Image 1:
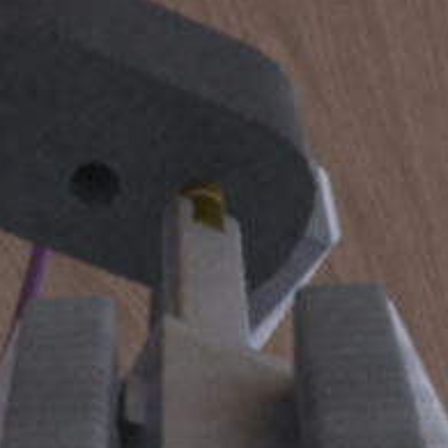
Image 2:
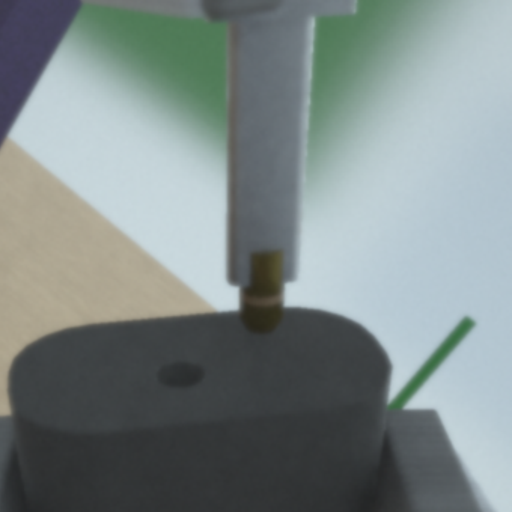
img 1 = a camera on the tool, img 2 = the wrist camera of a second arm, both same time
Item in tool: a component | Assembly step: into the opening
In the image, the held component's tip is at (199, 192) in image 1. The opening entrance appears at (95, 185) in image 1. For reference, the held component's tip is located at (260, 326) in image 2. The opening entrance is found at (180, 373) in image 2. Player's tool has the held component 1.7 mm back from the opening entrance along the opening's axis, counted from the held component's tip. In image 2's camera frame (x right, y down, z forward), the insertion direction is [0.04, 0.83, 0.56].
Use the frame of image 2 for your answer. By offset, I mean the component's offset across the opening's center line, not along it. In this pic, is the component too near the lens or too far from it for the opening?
Too far
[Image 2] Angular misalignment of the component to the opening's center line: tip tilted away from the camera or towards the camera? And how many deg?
0°
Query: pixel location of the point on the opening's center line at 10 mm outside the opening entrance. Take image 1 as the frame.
(89, 248)
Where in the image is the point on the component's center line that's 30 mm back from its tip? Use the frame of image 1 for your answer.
(211, 429)
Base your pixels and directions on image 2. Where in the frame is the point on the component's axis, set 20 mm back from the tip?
(268, 86)
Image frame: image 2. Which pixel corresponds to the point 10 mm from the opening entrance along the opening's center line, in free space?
(177, 263)
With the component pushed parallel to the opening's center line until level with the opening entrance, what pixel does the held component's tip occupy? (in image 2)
(260, 343)
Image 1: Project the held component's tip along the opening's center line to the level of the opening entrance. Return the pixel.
(199, 182)
